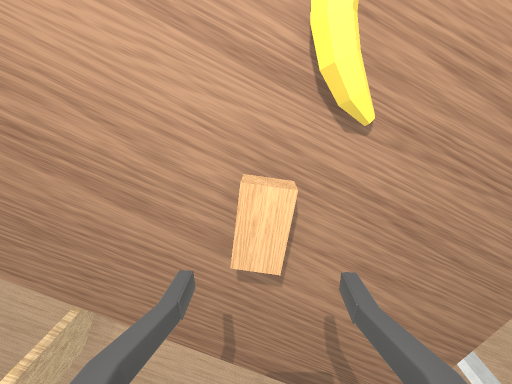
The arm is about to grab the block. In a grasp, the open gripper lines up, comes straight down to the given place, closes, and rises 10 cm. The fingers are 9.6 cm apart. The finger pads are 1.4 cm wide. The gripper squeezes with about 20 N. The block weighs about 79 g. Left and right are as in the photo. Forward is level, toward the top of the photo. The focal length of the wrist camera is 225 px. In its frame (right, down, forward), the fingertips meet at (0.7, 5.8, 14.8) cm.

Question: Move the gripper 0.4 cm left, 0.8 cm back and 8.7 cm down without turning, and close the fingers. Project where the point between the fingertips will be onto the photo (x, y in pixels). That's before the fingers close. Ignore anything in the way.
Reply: (261, 226)

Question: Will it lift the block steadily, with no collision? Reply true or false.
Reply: true

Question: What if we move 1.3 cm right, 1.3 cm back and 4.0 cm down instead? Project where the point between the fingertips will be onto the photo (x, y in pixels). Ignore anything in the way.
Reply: (280, 259)

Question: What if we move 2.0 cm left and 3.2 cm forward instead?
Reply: (234, 237)

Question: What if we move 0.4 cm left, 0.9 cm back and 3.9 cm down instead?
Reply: (261, 255)

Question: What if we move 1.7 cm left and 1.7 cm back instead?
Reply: (241, 299)
